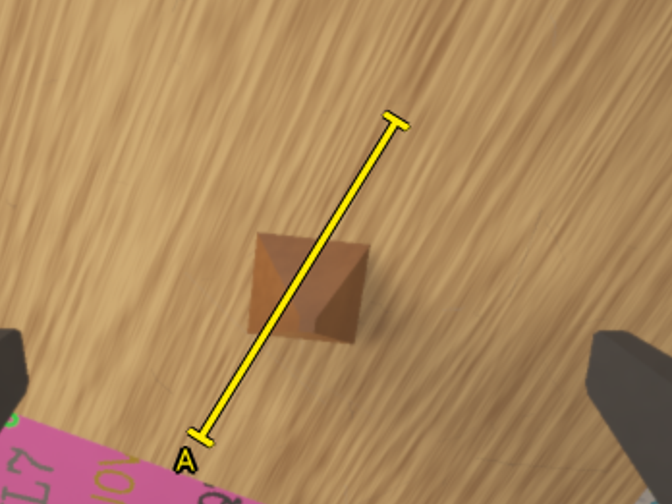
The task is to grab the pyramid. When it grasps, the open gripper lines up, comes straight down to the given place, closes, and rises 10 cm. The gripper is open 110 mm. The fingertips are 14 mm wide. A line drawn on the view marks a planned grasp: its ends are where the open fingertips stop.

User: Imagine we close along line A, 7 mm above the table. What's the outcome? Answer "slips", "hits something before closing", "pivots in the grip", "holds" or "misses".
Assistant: slips
